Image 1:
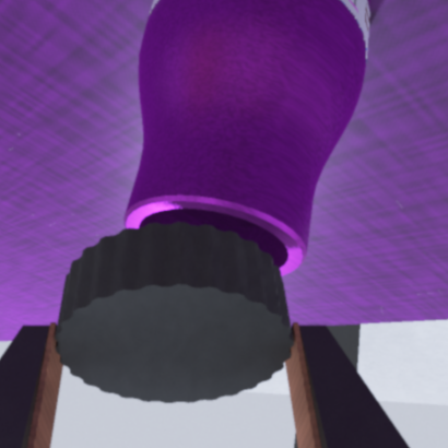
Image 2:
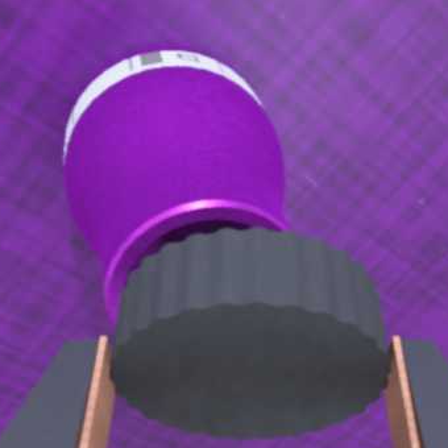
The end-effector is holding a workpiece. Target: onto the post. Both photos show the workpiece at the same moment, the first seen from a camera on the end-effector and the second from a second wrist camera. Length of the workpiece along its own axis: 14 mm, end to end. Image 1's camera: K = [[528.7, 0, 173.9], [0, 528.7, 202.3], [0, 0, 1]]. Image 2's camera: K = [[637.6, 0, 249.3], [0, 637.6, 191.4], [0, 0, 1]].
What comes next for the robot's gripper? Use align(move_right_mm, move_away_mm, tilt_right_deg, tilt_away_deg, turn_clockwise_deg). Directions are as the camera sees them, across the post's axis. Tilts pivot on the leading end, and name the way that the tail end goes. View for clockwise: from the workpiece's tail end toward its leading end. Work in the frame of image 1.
align(6.0, -3.7, -11, 18, 0)
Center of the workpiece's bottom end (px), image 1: (174, 294)
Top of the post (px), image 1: (211, 245)
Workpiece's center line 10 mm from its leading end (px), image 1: (174, 334)
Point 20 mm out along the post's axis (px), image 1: (194, 330)
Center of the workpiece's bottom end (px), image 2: (250, 311)
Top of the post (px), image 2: (208, 291)
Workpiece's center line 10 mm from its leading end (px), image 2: (250, 358)
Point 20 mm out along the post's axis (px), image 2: (226, 358)
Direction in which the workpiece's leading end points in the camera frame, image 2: [0.00, -0.72, 0.70]
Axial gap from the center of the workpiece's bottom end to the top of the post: 12 mm
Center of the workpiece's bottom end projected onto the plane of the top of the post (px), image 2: (237, 273)
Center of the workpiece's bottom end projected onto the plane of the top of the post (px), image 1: (185, 245)
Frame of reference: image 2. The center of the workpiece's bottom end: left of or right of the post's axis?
Right
